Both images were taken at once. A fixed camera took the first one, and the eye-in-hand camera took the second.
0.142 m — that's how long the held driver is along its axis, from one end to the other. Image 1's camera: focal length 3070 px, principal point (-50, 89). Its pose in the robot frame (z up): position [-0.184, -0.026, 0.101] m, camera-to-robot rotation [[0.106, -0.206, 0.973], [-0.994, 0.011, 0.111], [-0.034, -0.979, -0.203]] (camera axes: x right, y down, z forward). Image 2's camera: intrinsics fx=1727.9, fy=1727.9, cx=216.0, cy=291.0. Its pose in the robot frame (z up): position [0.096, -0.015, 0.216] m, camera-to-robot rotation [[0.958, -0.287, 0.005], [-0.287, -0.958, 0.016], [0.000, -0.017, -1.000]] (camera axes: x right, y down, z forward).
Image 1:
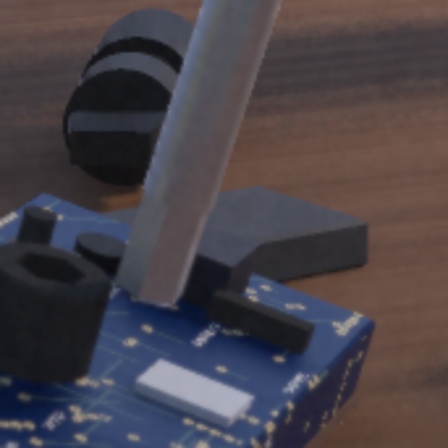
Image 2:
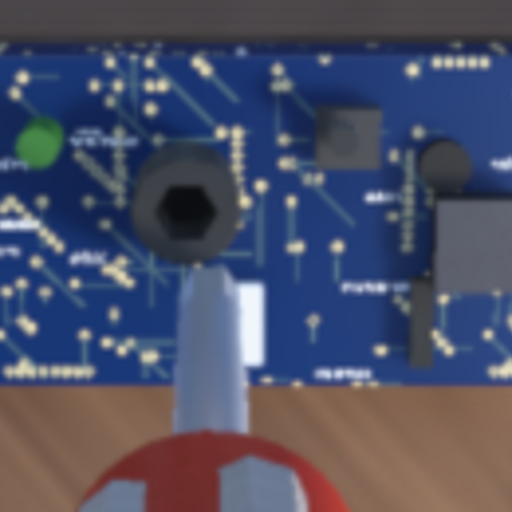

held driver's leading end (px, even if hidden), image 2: (209, 291)
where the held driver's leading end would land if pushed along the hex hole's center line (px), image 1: (146, 294)
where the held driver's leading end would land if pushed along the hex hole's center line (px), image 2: (209, 290)

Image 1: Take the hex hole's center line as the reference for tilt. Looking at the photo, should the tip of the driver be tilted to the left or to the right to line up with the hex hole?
To the right.

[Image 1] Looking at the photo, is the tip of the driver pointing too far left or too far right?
It's pointing too far left.
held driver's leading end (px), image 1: (146, 292)
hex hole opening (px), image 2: (185, 212)
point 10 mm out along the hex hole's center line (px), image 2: (184, 235)
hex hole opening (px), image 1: (50, 268)
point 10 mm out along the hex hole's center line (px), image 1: (77, 172)
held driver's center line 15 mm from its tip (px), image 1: (193, 149)
